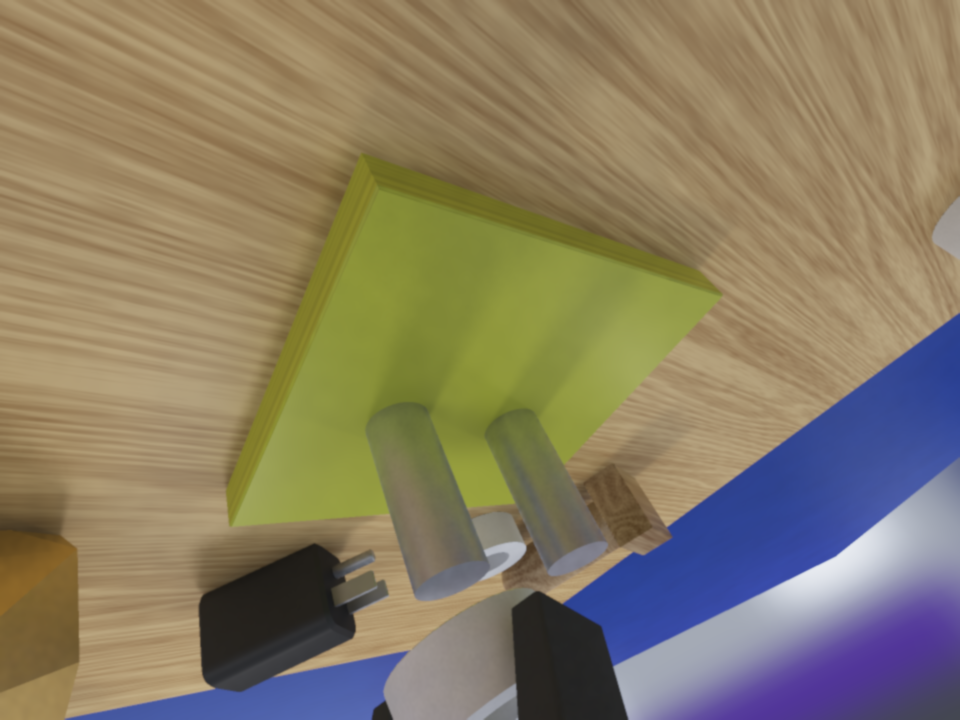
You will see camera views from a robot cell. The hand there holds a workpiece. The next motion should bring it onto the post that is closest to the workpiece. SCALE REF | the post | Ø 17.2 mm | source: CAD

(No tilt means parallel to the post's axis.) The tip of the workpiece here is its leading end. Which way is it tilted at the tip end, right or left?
left

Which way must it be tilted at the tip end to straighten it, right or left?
right

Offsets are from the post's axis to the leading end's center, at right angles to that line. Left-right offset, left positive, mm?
2.0 mm

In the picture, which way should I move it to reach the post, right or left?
right

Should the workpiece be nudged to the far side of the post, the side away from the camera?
No

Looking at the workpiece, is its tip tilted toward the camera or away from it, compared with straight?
away

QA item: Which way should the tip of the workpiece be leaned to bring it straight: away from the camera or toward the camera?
The tip should be leaned 4° toward the camera.
